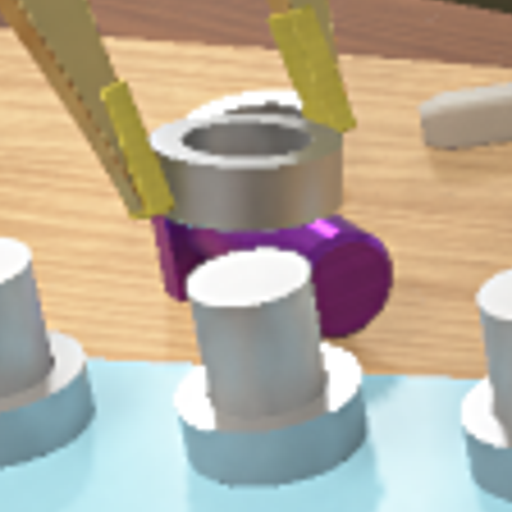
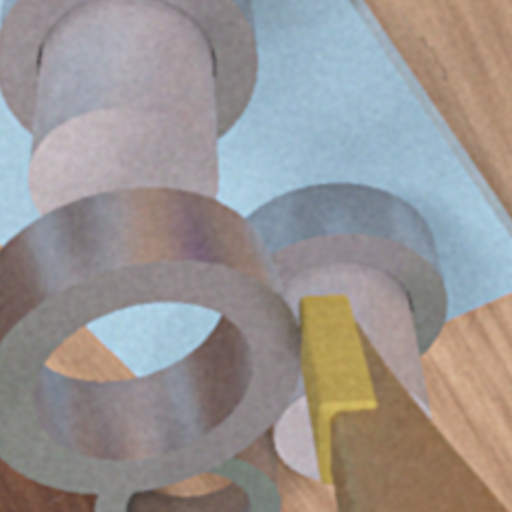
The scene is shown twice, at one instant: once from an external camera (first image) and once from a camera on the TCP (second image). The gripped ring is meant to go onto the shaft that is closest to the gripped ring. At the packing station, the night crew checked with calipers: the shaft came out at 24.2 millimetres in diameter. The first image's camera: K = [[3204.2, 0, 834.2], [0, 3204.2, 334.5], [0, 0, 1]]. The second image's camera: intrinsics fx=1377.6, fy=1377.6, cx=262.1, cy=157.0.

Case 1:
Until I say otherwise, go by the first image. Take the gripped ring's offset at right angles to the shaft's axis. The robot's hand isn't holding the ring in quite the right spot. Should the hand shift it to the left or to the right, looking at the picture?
It should shift it to the left.
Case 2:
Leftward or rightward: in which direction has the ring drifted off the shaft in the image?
Rightward
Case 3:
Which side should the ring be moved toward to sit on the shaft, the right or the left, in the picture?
left
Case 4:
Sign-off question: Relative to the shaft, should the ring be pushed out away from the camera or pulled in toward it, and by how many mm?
Out away from the camera, 3.5 mm
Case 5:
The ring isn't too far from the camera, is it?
No, it isn't.
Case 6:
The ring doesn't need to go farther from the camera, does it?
Yes, it does.
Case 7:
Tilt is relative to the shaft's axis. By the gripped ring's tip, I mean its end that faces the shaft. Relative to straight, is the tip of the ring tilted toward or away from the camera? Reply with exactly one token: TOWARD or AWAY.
TOWARD
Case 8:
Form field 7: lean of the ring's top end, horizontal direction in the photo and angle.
Right, 9°
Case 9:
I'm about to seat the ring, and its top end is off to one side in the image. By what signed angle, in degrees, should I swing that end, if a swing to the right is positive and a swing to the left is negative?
-9°
